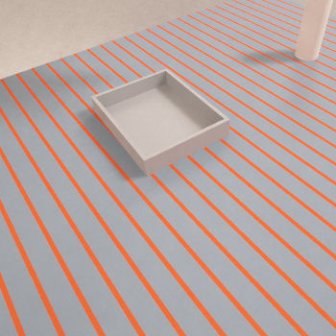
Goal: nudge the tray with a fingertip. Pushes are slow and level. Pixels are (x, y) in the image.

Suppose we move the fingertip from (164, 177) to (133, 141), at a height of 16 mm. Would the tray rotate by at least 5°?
Yes
